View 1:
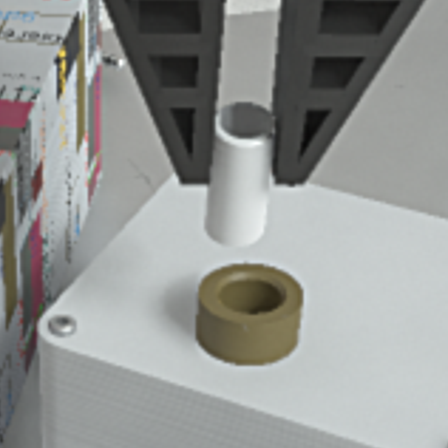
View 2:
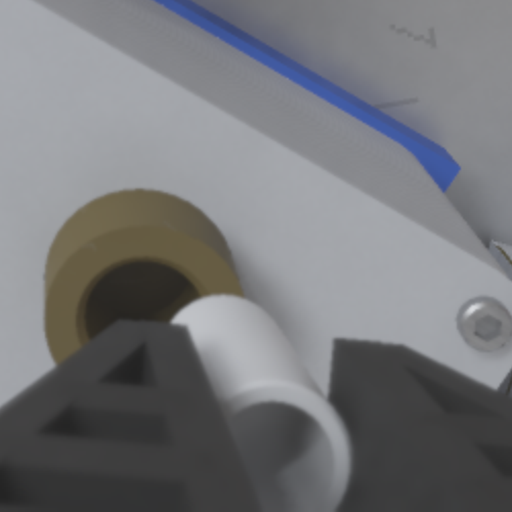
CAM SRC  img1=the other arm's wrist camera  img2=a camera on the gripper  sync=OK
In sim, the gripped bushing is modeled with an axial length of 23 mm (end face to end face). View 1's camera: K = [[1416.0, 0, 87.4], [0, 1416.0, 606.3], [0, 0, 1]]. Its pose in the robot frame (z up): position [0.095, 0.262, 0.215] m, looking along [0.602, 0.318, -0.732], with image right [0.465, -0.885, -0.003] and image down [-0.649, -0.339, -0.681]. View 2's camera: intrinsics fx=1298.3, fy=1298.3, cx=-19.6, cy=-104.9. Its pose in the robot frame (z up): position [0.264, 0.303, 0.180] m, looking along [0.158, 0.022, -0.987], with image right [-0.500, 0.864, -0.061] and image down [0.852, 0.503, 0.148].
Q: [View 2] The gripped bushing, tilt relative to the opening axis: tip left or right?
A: Left

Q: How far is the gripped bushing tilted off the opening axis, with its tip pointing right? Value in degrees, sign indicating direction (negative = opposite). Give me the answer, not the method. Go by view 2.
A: -3.3

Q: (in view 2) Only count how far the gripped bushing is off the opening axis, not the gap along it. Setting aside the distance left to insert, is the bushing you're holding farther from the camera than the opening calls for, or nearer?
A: Nearer

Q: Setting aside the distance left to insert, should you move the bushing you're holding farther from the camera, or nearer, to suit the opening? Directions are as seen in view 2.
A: Farther

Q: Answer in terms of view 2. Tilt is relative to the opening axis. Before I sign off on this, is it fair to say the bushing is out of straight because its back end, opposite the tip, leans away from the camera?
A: No

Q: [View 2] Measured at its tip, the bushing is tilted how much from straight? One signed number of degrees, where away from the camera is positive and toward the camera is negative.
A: +11.1°
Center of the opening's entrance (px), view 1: x=250, y=292
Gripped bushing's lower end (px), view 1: x=234, y=225
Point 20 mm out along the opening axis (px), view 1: x=259, y=199
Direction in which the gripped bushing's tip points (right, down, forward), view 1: [0.01, 0.52, 0.85]
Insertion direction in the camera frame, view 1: [0.00, 0.68, 0.73]
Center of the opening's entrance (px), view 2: x=145, y=322
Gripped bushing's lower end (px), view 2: x=223, y=359
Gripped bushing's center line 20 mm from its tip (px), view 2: x=266, y=447
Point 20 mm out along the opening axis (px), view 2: x=160, y=433
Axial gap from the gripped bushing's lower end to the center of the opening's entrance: 19 mm
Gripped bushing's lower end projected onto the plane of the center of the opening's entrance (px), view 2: x=200, y=264
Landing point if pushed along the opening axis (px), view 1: x=226, y=312
